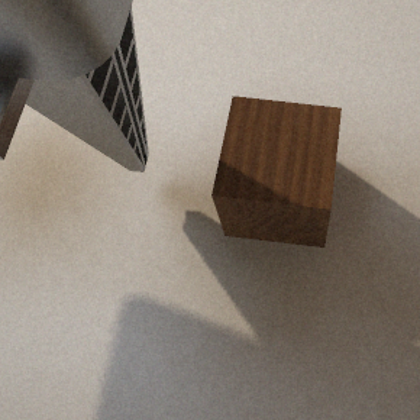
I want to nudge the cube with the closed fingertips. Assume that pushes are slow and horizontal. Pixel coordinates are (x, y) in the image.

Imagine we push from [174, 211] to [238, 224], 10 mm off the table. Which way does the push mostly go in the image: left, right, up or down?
right

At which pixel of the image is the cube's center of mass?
[280, 174]

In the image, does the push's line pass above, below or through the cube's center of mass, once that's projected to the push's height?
Below it

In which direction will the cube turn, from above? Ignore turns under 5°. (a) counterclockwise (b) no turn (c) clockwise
a
